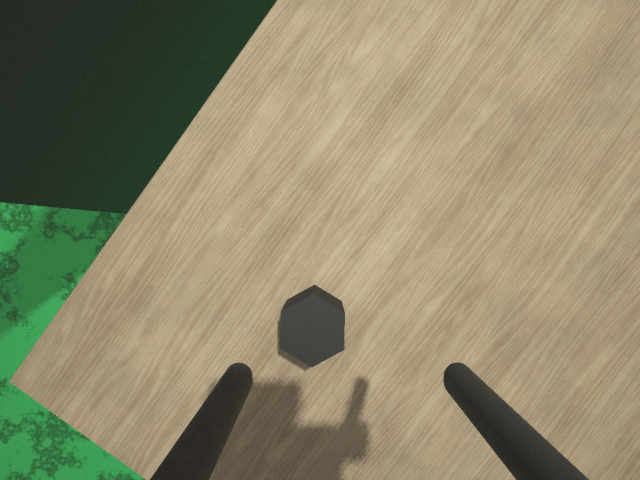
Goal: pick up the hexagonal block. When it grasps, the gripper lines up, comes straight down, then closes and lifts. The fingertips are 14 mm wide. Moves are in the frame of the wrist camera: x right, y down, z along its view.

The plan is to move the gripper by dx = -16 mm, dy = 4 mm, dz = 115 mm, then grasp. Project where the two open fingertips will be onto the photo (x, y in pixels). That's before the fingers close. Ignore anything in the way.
(264, 317) and (364, 317)

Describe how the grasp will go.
It's held firmly, and lifts cleanly.

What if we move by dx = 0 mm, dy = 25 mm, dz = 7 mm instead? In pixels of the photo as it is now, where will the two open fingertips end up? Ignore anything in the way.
(256, 426) and (435, 426)

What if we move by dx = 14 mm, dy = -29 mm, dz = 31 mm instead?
(293, 295) and (446, 295)
